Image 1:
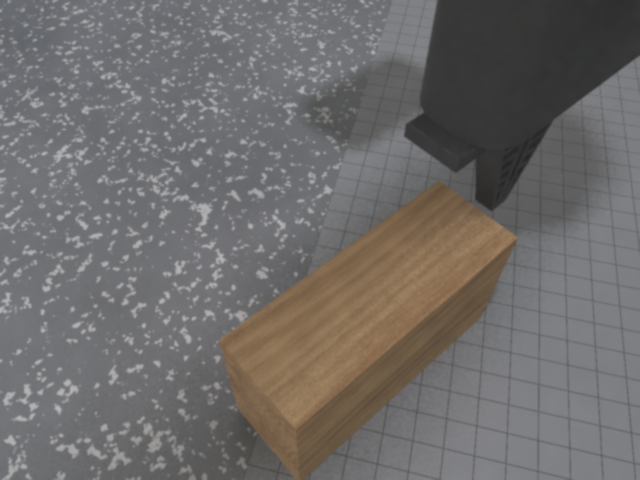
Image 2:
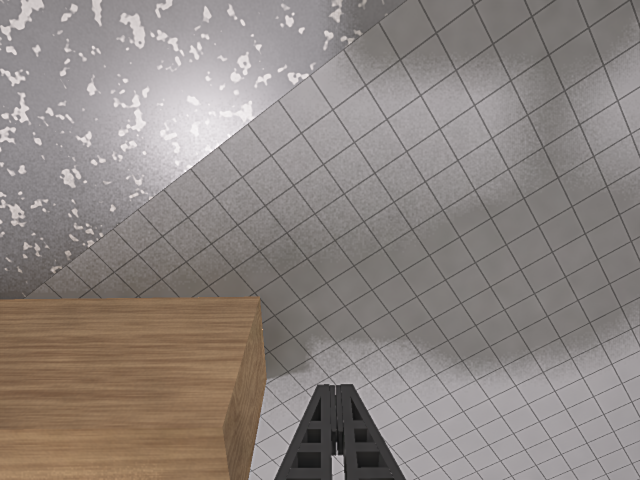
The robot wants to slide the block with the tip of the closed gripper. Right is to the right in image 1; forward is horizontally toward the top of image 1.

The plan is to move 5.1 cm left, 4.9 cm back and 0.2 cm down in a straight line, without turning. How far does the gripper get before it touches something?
About 1.5 cm
